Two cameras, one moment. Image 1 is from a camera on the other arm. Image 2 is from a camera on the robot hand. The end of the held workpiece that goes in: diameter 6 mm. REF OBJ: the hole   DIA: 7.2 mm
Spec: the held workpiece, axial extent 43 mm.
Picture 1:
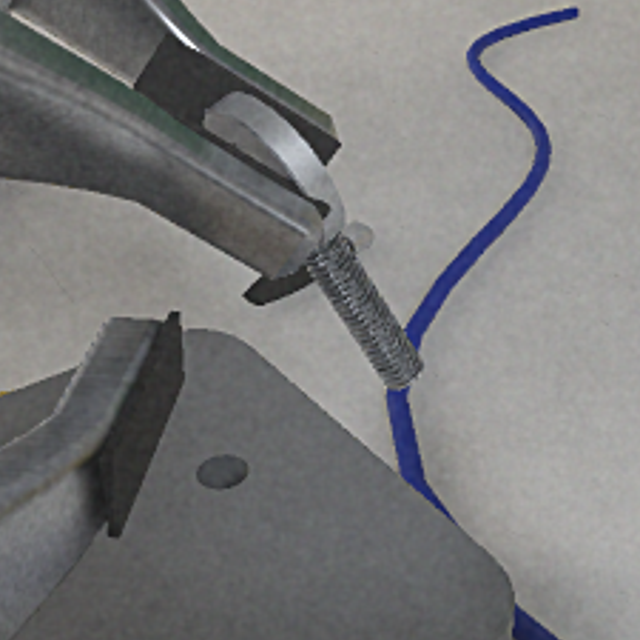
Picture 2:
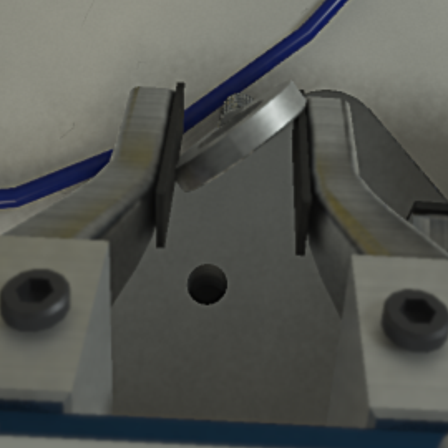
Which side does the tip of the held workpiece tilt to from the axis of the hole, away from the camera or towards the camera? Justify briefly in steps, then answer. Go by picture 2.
Tip at (240, 109)
30 mm back along its center line: (237, 133)
If it were straight, that would be at (245, 25)
The difference has a component of 96.1 px towards the camera
At about 6.61 px/mm, that's 96.1 / 6.61 = 14.5 mm
Its top leans asin(14.5 / 30) = 29° that way, so its tip points away from the camera
Answer: away
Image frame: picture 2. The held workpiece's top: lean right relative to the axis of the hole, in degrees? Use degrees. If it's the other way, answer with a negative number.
-1
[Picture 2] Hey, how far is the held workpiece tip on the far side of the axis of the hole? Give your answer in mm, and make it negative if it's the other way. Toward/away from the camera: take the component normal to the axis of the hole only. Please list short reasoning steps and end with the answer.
Picture 2: tip at (240, 109), hole at (207, 284)
Picture 1: tip at (405, 375), hole at (222, 471)
Let g be the gap along the axis, d the offset away from picture 2's camera, and s the offset to the right in picture 2
s ≈ 4.9 mm
In picture 2 it looks 28.1 mm out along the axis: 0.2 g + 0.98 d - 0.08 s = 28.1
In picture 1 it looks 9.4 mm out along the axis: 0.76 g - 0.11 d - 0.65 s = 9.4
Solving: g = 20.2 mm, d = 25.0 mm
Answer: 25.0
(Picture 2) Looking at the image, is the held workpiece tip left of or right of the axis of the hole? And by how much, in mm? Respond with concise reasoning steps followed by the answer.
Tip at (240, 109), hole at (207, 284)
Gap along the axis ≈ 20.2 mm
Pushed straight in, it lands at (237, 151)
Its miss has a component of 26.8 px right
Scale that way ≈ 5.44 px/mm
Offset = 26.8 / 5.44 = 4.9 mm
Answer: 4.9 mm right
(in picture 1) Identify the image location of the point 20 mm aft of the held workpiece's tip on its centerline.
(327, 255)
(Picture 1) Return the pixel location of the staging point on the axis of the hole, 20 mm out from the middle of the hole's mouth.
(212, 354)
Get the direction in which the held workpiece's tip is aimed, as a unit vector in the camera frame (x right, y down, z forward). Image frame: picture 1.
[0.44, 0.76, 0.47]
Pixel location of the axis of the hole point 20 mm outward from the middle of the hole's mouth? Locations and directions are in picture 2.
(206, 257)
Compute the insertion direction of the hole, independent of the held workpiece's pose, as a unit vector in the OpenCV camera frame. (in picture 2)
[-0.05, 0.47, 0.88]
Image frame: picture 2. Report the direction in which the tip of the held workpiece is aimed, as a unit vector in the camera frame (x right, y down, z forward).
[-0.02, -0.02, 1.00]
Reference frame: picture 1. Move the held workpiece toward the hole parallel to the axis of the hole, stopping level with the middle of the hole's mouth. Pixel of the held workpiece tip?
(403, 493)
